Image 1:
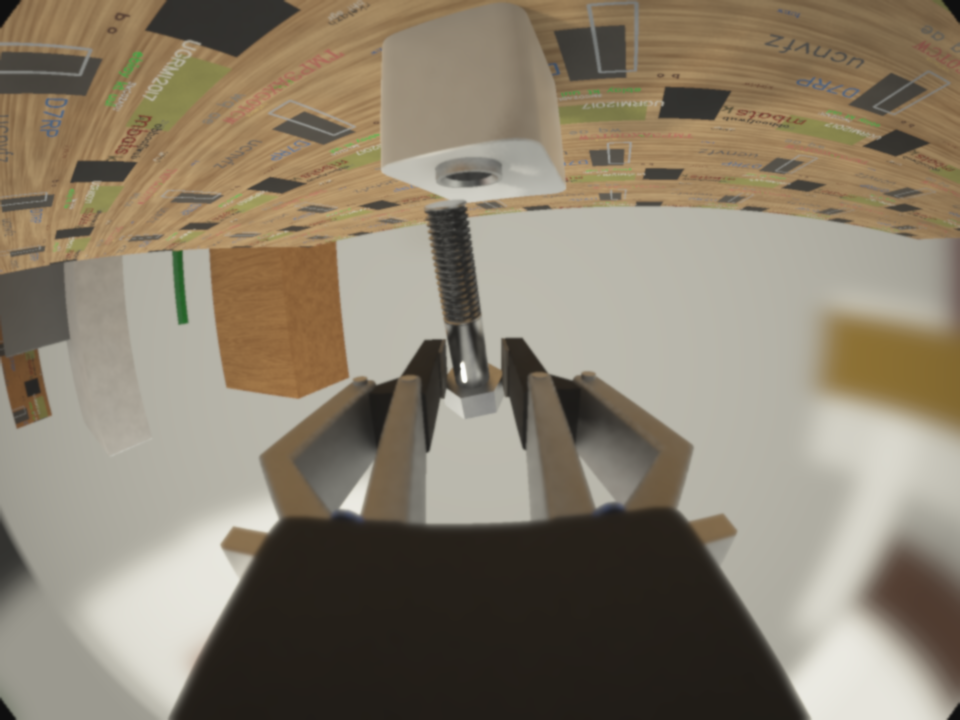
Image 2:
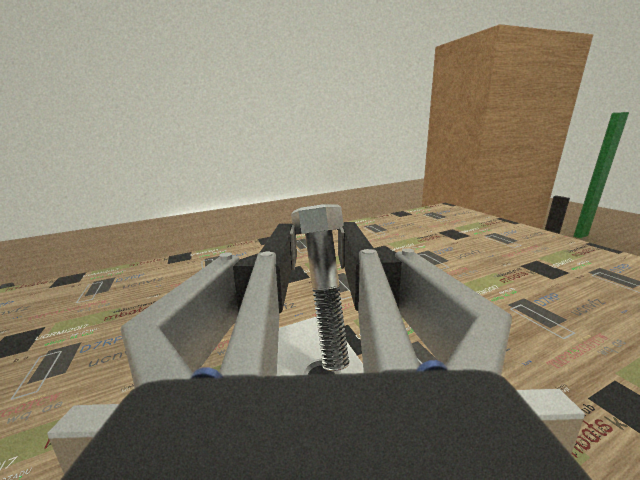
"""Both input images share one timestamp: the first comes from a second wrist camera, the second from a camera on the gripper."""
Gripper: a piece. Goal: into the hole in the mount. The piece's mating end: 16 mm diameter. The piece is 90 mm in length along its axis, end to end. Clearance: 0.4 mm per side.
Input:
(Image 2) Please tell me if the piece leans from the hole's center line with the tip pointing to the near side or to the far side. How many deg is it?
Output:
near side, 21 deg
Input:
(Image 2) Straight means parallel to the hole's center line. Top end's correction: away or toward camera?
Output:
toward
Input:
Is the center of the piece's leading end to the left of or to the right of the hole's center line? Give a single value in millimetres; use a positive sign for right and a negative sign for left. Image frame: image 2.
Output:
9
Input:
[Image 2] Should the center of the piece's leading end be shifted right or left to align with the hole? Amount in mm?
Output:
left, 9 mm
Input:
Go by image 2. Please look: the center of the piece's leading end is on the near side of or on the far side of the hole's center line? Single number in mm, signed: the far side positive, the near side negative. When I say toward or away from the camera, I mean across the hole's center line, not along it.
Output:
-2
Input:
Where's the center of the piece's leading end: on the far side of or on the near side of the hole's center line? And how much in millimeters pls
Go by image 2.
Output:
near side, 2 mm
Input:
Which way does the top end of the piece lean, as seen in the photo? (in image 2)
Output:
Left
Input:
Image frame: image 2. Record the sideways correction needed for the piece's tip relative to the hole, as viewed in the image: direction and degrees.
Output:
Left, 4°
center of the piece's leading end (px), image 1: x=445, y=203
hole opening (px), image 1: x=469, y=179
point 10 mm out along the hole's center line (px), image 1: x=470, y=206
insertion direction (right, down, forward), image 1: [-0.06, -0.97, -0.22]
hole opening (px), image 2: x=321, y=374
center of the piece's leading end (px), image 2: x=336, y=364
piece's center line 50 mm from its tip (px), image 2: x=324, y=278
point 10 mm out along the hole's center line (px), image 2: x=320, y=361
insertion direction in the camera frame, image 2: [0.05, 0.92, 0.38]
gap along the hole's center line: 9 mm
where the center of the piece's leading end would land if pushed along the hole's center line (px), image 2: x=336, y=376
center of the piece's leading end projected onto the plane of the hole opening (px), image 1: x=443, y=179
